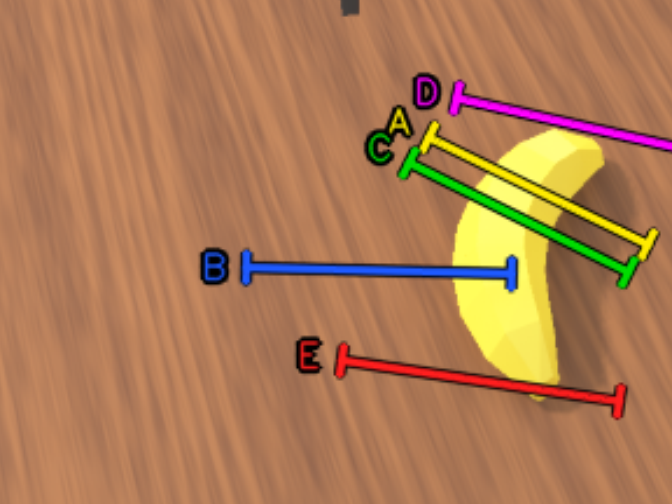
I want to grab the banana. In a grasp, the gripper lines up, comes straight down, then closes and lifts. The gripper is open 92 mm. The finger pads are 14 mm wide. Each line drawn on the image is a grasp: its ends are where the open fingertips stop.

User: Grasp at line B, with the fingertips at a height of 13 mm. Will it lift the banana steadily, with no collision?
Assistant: No.
